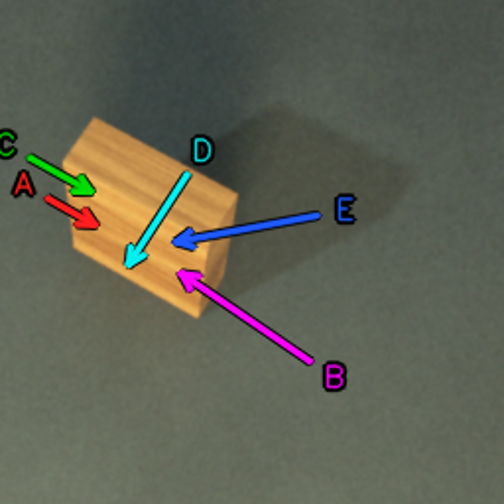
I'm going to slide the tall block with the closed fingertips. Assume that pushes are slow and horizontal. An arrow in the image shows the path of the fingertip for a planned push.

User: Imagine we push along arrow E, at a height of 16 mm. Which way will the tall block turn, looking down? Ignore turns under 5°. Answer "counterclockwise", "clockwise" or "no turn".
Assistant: clockwise
